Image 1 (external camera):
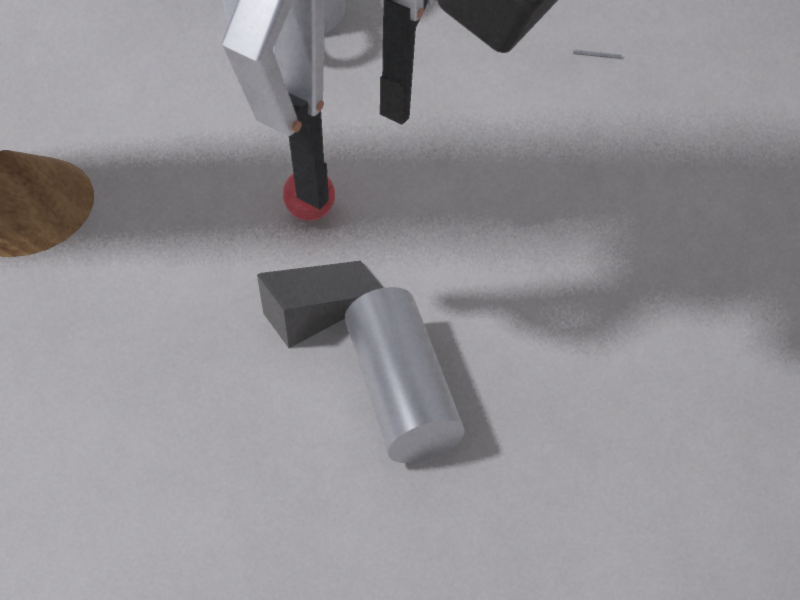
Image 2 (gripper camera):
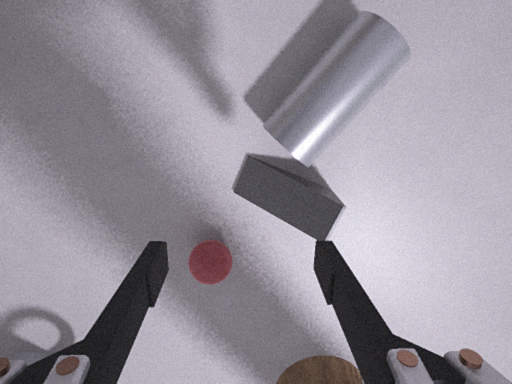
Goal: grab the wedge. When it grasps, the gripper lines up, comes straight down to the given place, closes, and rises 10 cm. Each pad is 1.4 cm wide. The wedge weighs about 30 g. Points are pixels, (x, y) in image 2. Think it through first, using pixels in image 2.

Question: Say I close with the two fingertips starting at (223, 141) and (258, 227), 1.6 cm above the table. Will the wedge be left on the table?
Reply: Way in: clear.
Between the pads: nothing. They close 0.3 cm short of it.
Answer: Yes
